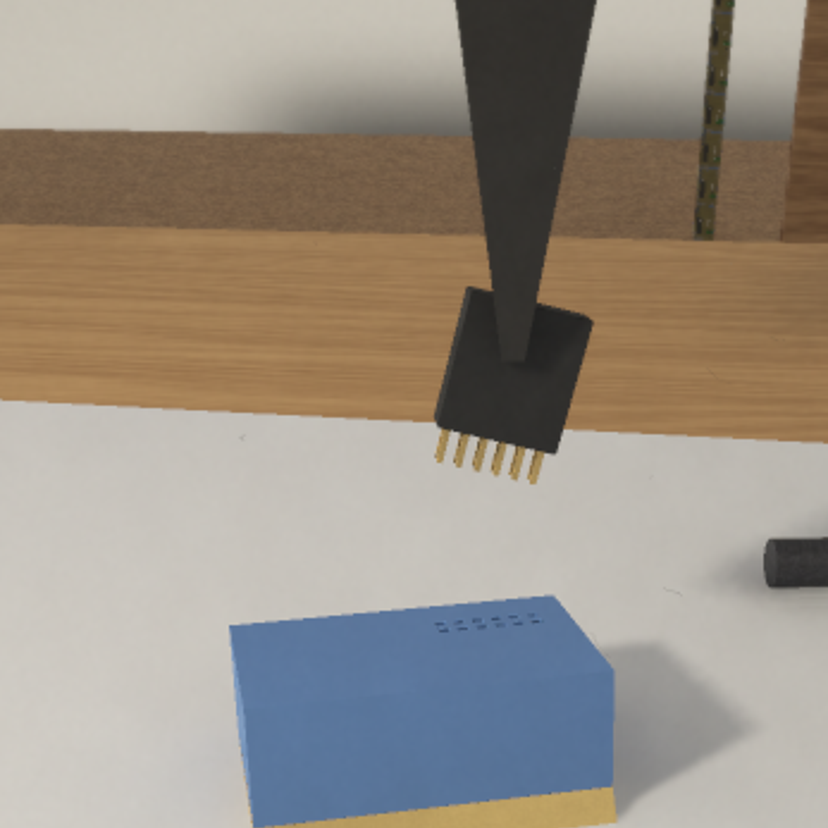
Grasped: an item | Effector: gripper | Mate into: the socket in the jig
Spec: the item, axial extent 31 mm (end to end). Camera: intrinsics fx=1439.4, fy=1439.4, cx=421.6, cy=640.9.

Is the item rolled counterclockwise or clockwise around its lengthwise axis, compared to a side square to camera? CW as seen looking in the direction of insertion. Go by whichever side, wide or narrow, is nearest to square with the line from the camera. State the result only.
Counterclockwise
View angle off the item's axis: 78.6 degrees

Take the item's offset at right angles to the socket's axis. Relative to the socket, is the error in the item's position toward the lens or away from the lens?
Away from the lens

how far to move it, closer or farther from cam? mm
closer, 4.6 mm
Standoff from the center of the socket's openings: 27.6 mm

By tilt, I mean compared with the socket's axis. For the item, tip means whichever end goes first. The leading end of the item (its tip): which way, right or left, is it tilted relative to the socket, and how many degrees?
Left, 15.6°

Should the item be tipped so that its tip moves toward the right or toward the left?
Its tip should move toward the right.
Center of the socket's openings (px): (489, 622)

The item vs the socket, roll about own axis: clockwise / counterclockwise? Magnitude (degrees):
6.4 degrees clockwise

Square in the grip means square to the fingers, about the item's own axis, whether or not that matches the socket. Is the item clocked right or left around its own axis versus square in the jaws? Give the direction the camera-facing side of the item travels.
Right
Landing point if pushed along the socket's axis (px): (487, 613)
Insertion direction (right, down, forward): [0.03, 0.93, 0.37]
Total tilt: 16.0 degrees
